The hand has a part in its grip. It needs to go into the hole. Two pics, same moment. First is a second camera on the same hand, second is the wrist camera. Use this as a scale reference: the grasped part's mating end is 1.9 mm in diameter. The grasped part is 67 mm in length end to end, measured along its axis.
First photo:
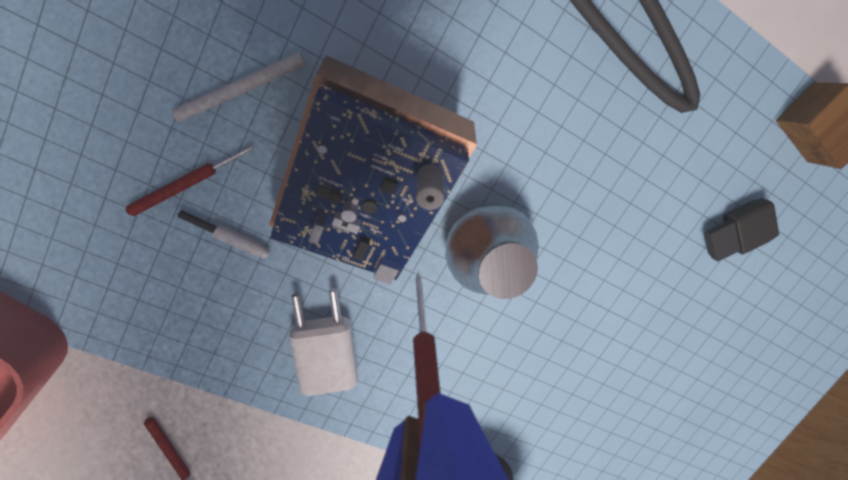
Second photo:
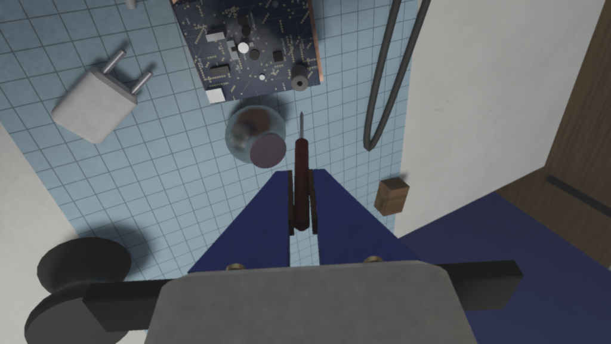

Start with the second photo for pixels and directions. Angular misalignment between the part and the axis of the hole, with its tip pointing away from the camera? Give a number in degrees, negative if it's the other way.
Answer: -8
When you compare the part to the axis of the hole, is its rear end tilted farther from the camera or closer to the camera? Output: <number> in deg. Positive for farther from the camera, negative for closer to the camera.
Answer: +8
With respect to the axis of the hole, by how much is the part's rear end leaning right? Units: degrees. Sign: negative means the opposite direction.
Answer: -2
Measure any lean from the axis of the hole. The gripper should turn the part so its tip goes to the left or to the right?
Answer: So the tip goes to the left.
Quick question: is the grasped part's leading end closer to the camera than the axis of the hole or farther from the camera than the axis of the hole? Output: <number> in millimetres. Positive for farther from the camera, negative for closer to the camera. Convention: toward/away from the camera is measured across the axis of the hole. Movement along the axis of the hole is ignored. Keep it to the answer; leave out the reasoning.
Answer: -3.6
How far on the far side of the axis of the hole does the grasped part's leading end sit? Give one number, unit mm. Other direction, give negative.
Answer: -3.6
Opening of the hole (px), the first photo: (430, 199)
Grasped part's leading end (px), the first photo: (417, 271)
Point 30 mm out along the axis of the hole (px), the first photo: (428, 256)
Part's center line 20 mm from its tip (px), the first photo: (423, 330)
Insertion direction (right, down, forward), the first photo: [0.02, -0.65, 0.76]
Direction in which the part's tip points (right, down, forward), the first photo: [-0.08, -0.73, 0.68]
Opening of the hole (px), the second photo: (299, 83)
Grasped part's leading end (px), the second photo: (301, 111)
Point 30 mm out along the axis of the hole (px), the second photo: (301, 109)
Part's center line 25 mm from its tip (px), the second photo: (301, 147)
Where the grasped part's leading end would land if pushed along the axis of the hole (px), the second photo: (299, 77)
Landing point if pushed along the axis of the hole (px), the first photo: (421, 194)
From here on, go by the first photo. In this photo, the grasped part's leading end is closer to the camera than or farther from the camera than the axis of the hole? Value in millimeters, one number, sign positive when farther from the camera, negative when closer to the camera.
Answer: -1.8
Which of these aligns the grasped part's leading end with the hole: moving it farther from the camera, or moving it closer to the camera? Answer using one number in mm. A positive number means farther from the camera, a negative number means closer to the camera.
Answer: +1.8
